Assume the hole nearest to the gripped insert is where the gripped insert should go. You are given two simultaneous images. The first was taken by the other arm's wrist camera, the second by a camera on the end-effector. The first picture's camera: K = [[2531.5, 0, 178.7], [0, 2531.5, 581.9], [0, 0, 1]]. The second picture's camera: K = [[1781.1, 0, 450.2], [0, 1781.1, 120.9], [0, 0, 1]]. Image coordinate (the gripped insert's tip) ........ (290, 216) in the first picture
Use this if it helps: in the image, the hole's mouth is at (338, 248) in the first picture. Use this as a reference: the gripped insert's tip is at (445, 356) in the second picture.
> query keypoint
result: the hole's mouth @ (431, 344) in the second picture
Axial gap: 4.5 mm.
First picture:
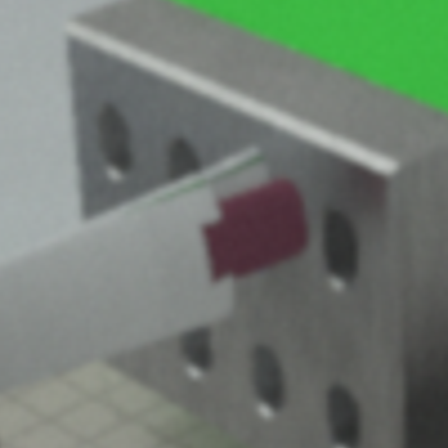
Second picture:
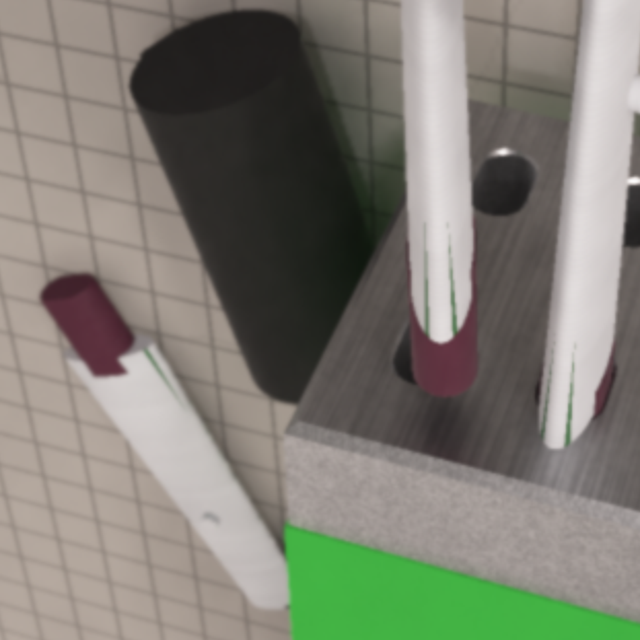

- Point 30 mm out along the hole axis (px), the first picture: (132, 344)
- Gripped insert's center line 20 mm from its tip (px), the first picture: (155, 268)
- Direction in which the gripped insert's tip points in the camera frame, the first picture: [0.75, -0.36, 0.55]
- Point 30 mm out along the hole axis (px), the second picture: (436, 87)
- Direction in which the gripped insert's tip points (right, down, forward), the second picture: [0.02, 0.72, 0.69]
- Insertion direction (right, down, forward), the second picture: [-0.02, 0.76, 0.65]
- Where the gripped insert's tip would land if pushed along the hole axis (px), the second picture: (444, 390)
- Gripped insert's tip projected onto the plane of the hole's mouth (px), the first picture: (320, 202)
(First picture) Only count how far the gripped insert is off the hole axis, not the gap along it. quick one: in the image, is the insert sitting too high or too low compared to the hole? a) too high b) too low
a
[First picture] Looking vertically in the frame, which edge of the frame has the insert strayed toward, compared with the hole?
The top edge
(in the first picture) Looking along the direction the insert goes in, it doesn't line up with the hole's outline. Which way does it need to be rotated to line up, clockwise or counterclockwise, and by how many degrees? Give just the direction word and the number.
clockwise 17
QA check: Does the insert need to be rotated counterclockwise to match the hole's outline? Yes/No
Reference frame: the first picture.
No
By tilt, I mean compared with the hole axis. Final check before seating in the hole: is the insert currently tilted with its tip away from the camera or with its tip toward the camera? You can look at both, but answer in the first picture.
It is tilted with its tip 3° away from the camera.
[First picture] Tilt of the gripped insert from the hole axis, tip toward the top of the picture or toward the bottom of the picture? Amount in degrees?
2 degrees down
